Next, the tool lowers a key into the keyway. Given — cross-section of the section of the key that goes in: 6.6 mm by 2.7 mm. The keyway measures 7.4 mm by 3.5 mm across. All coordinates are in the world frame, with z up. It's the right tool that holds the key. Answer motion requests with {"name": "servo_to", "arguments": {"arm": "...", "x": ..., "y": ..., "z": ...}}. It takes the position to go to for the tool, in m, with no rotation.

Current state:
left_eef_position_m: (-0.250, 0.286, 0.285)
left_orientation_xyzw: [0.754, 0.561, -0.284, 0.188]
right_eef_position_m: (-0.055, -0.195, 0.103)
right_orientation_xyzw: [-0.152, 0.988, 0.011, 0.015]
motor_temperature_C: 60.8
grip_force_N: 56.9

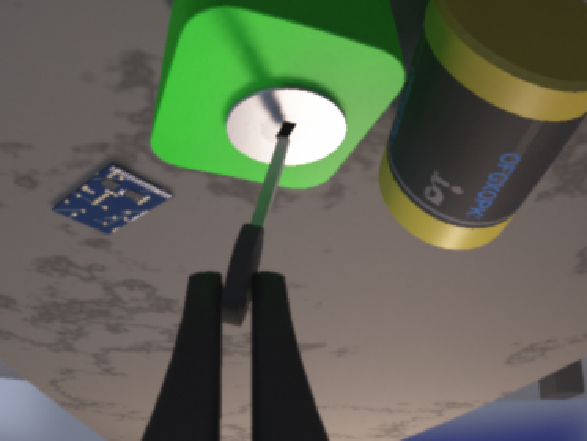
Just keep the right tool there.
{"name": "servo_to", "arguments": {"arm": "right", "x": -0.055, "y": -0.195, "z": 0.103}}
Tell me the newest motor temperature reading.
60.8 C
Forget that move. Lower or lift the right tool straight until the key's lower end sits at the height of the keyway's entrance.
{"name": "servo_to", "arguments": {"arm": "right", "x": -0.055, "y": -0.195, "z": 0.101}}
